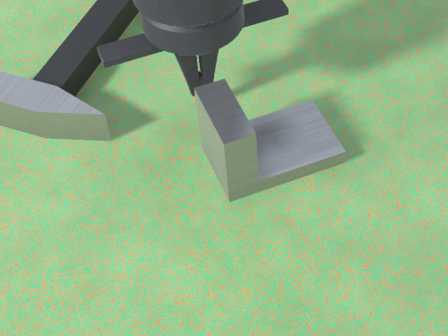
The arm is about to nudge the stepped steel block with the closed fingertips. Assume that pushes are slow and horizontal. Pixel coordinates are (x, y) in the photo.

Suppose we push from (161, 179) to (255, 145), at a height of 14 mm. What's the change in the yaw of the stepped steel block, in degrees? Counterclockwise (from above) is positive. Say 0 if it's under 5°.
0
